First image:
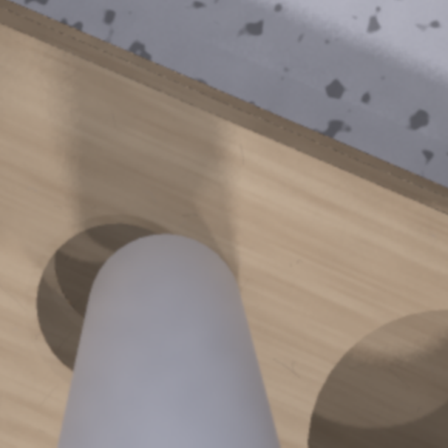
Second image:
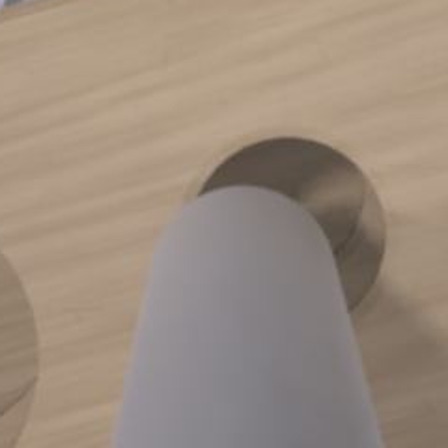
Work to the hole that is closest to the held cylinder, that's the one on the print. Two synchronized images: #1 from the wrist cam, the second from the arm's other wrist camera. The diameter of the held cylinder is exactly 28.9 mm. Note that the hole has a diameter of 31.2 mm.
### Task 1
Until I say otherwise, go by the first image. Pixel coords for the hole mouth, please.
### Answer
(117, 306)

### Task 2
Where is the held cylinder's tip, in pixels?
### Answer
(165, 310)

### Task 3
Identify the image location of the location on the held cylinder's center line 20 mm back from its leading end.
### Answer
(166, 357)

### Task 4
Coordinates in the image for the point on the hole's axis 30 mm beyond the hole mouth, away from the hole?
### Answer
(104, 379)

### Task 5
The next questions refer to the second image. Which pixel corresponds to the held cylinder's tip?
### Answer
(242, 278)

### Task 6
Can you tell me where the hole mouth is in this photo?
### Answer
(288, 237)

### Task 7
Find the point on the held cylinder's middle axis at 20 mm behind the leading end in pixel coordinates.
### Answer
(244, 334)

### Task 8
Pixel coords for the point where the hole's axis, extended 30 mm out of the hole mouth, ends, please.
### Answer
(303, 313)

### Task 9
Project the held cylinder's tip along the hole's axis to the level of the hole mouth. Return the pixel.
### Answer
(242, 273)

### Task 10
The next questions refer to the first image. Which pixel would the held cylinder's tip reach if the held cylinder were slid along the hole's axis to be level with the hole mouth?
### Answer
(165, 306)
